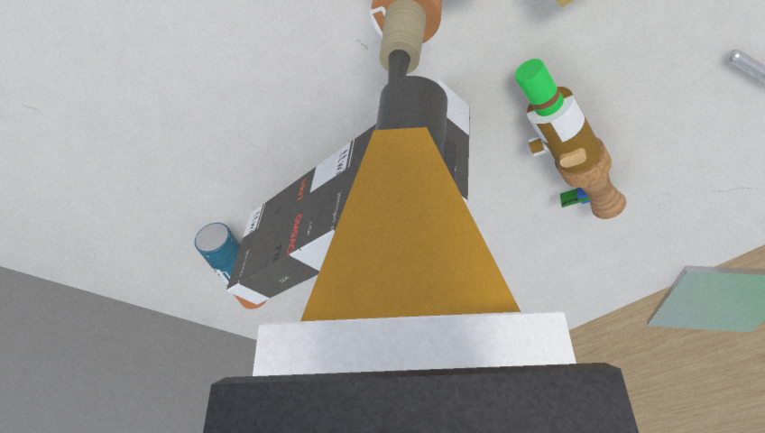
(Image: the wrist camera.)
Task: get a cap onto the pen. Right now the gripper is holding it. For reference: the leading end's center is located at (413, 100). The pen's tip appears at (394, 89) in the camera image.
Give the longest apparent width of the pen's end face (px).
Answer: 14 px
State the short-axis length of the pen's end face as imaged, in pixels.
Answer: 11 px
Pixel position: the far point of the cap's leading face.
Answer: (410, 122)
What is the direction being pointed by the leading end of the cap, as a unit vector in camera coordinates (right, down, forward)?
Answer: [0.11, -0.85, 0.52]
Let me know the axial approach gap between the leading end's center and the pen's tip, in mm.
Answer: 3.4 mm
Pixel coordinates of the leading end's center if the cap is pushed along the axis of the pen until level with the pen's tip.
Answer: (415, 89)
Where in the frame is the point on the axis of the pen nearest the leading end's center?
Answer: (393, 99)
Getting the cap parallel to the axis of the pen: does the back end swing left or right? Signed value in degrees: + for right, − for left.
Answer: 0
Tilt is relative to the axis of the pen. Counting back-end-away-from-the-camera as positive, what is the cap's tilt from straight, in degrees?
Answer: 4 degrees
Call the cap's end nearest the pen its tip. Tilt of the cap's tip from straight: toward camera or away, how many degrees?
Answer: Toward, 4°
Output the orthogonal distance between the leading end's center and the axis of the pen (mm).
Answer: 4.5 mm
